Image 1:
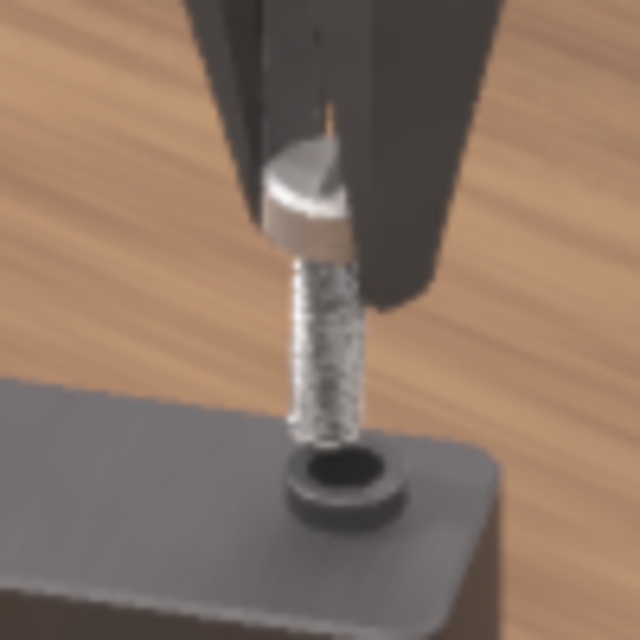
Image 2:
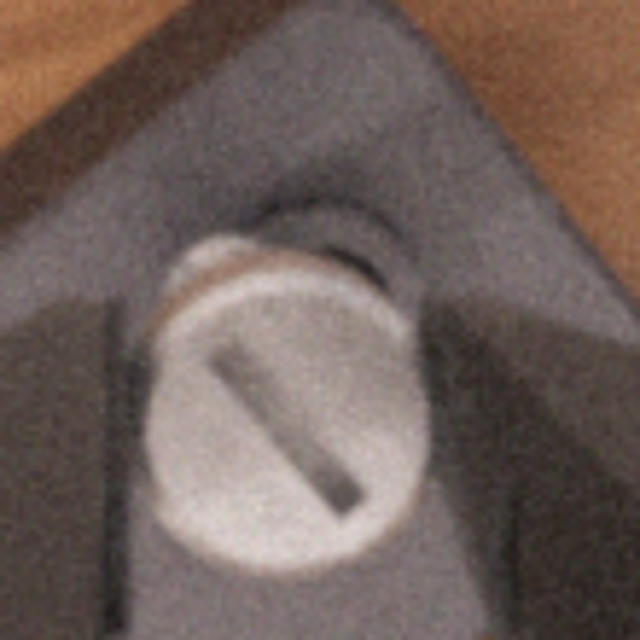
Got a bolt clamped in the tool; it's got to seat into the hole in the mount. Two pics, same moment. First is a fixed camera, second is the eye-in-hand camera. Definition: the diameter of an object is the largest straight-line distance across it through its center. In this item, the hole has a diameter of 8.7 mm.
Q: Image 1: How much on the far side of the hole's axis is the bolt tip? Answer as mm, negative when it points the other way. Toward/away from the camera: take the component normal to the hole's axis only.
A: 5.4
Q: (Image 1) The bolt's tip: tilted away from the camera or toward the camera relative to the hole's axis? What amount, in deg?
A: 0.2° away
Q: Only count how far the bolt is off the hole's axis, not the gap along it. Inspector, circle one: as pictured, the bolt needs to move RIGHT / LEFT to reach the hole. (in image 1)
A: Right
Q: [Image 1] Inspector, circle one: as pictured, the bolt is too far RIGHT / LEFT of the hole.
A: Left
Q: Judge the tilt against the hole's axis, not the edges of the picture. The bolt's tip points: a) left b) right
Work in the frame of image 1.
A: a
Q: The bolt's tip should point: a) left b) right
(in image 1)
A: b
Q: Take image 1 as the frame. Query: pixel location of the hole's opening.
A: (346, 467)
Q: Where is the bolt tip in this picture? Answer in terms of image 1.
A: (324, 427)
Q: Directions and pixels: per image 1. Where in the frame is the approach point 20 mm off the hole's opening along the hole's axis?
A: (344, 309)
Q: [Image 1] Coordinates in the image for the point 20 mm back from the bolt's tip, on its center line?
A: (332, 270)
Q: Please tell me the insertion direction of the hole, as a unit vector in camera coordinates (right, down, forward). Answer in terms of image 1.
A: [-0.03, 0.74, 0.67]
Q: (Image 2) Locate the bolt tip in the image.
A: (229, 301)
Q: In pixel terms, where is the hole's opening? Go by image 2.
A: (323, 318)
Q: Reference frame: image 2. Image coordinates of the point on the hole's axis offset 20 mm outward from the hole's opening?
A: (356, 407)
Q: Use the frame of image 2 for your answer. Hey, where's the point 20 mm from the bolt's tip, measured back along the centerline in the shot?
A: (263, 375)
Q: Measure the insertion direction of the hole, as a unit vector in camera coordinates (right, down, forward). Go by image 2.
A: [0.00, -0.15, 0.99]
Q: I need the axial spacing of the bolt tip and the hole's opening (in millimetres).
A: 1.5
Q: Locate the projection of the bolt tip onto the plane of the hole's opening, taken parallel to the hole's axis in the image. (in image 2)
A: (228, 295)
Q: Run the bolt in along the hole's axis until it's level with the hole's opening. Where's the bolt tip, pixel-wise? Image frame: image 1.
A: (324, 439)
